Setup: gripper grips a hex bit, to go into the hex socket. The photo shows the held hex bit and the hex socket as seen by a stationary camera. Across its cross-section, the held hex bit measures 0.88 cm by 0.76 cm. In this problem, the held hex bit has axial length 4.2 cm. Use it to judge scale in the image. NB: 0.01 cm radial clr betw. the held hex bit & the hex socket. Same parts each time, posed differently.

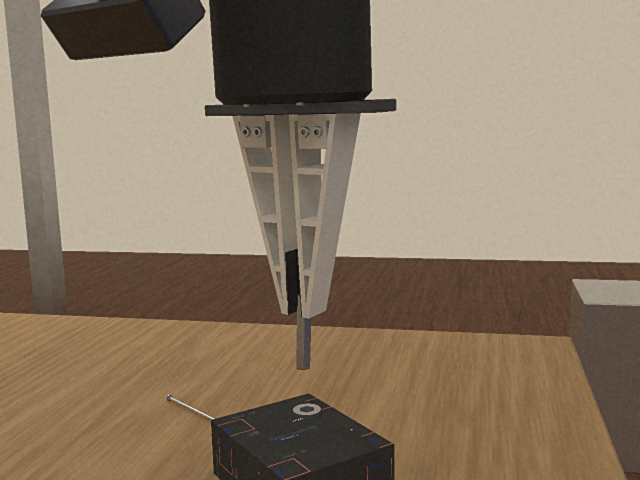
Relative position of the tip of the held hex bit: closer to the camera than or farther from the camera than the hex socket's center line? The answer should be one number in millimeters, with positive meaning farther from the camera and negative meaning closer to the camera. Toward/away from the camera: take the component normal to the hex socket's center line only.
2
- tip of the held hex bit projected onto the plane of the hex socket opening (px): (304, 407)

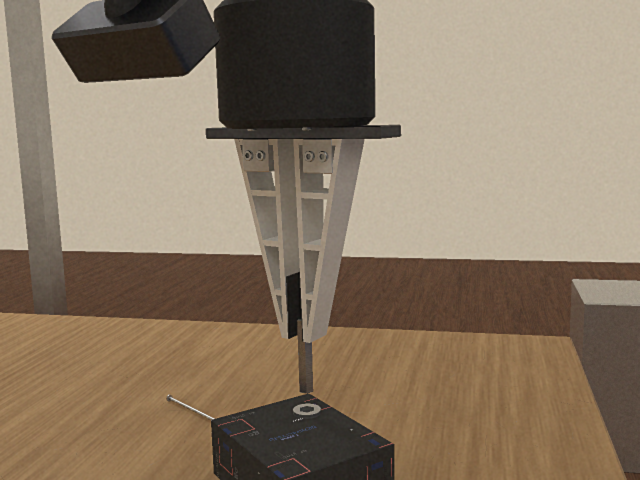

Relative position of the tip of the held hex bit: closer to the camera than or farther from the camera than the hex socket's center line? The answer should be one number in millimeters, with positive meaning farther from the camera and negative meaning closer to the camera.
0
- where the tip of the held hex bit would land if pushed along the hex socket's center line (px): (306, 409)

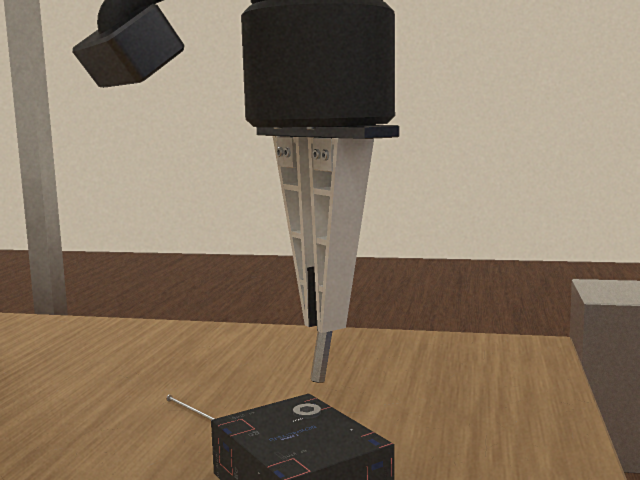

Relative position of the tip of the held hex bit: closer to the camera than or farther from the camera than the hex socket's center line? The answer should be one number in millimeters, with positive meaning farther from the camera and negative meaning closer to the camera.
12
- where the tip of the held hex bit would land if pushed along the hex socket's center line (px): (317, 400)

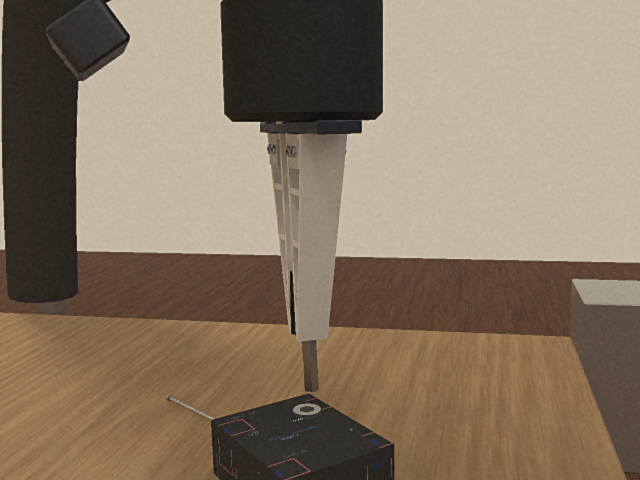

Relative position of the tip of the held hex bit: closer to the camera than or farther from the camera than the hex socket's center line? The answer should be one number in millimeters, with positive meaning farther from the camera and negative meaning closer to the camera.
-5
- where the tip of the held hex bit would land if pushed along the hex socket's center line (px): (312, 412)

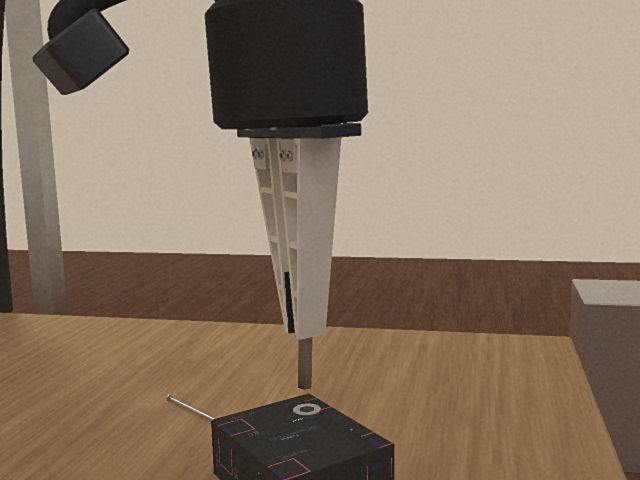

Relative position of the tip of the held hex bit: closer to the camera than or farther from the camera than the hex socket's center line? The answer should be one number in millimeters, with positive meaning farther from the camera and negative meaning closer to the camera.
4
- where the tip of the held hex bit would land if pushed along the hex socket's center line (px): (305, 406)

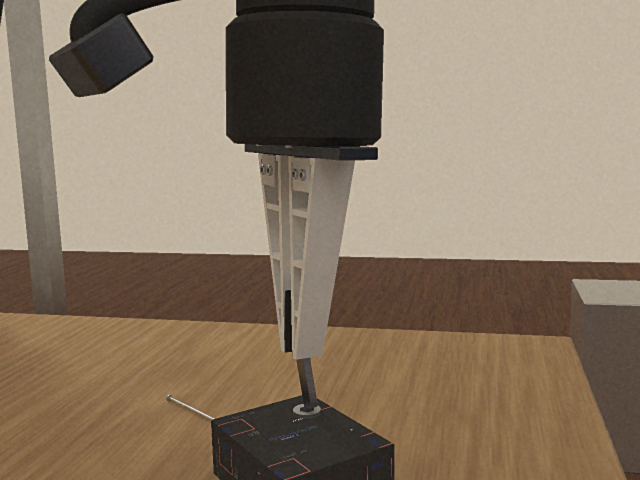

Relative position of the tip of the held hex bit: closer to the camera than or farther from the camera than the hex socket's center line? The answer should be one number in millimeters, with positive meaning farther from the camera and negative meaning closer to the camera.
-1
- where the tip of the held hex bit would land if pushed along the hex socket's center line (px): (311, 409)

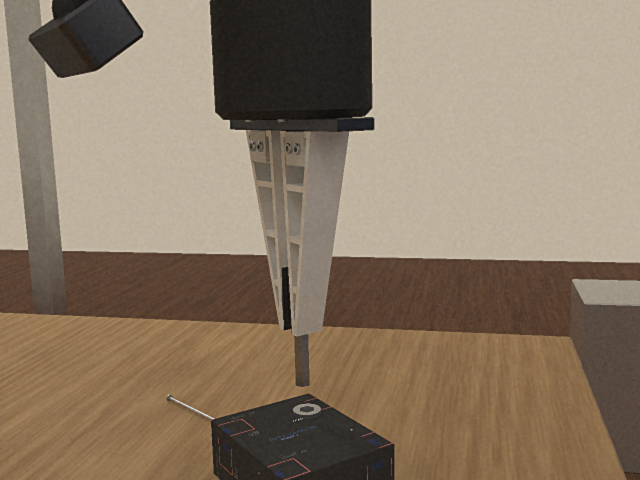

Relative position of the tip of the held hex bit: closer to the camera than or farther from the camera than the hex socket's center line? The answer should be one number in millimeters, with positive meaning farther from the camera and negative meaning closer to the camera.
-1
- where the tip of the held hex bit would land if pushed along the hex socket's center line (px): (303, 410)
